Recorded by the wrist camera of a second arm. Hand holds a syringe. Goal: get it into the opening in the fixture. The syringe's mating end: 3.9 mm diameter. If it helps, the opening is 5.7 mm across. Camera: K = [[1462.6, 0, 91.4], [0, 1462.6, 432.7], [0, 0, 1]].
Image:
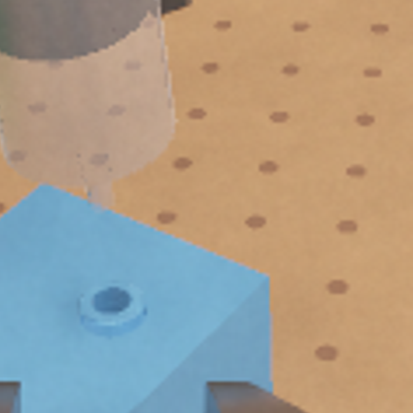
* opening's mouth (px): (111, 300)
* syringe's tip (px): (102, 204)
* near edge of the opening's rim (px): (112, 313)
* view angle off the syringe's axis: 53°
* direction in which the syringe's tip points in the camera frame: [0.16, 0.68, 0.72]

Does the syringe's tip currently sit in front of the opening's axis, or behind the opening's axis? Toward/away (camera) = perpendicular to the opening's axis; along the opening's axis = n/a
in front
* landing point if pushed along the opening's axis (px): (115, 305)
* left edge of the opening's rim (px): (91, 303)
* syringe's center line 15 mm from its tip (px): (83, 109)
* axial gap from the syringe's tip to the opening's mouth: 1.79 cm
